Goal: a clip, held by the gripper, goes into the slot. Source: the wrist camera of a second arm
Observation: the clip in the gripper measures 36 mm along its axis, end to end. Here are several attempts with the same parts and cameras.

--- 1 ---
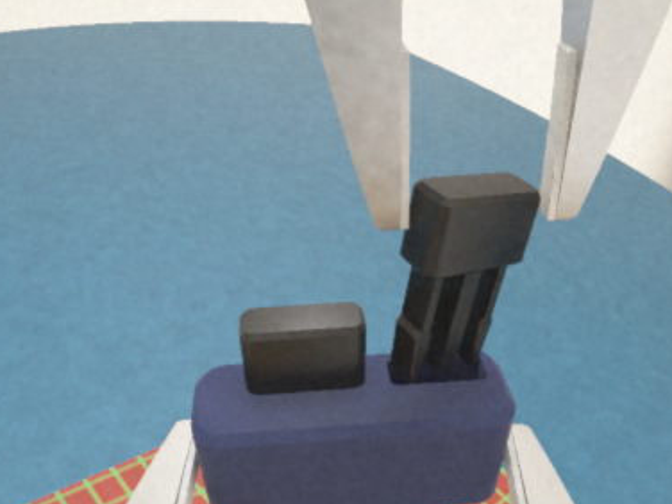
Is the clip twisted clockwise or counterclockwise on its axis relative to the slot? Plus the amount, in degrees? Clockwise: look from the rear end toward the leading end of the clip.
Counterclockwise, 25.1 degrees
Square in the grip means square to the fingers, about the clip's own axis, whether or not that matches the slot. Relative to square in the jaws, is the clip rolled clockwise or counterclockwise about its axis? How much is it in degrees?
Counterclockwise, 25.2 degrees
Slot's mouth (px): (437, 369)
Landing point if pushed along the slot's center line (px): (432, 374)

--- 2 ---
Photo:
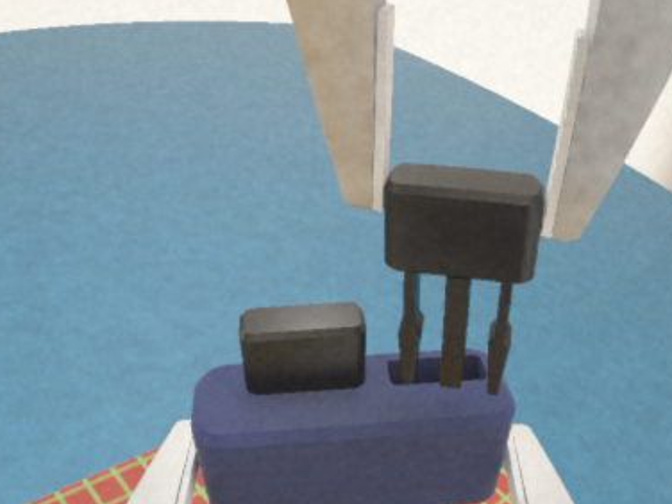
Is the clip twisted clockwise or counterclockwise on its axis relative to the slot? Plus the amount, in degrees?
Clockwise, 19.2 degrees
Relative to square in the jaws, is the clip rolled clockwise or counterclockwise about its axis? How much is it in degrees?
0.0 degrees
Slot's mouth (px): (437, 369)
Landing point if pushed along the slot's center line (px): (447, 410)
